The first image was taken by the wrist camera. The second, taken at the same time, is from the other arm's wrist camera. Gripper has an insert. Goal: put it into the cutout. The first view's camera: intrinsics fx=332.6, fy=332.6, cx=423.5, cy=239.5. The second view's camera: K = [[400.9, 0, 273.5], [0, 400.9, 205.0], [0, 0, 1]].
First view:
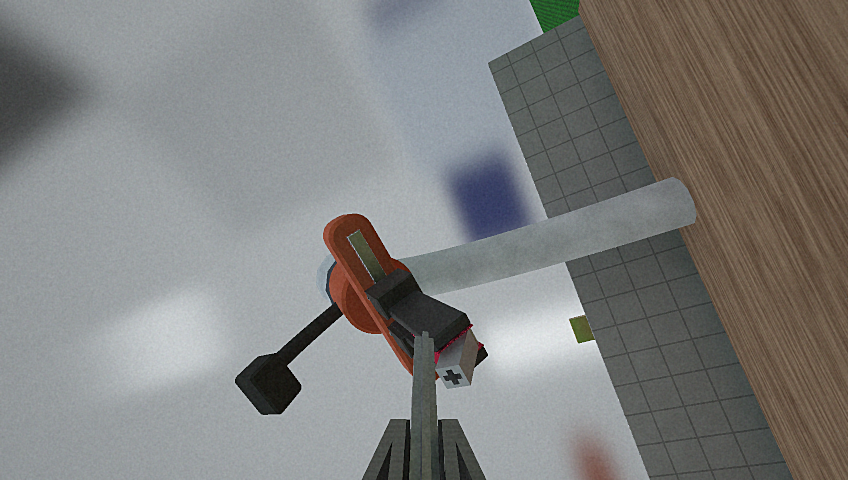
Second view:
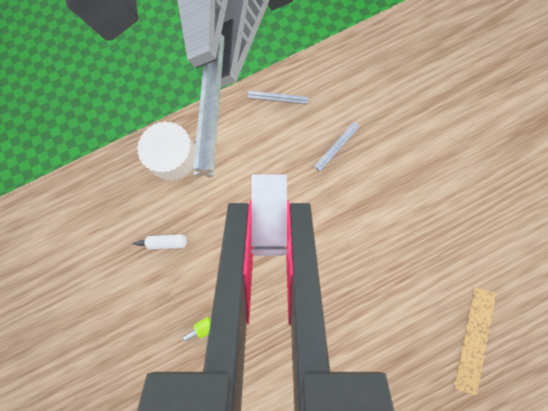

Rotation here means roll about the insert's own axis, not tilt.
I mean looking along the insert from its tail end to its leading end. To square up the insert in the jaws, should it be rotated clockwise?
no

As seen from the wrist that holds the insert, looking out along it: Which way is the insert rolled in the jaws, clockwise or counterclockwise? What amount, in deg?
clockwise, 9 deg

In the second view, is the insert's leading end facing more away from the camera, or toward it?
toward
